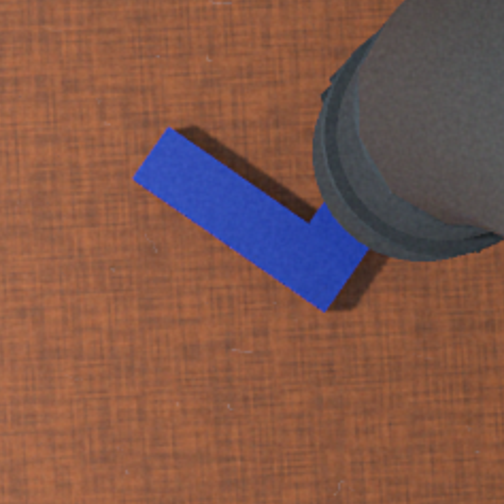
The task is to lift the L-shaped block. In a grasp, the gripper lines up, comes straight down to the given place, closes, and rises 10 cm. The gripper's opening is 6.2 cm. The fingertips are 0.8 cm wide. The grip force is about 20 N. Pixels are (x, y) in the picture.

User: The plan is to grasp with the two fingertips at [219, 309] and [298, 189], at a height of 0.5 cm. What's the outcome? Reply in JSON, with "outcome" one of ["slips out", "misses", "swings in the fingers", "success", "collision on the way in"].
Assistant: {"outcome": "success"}
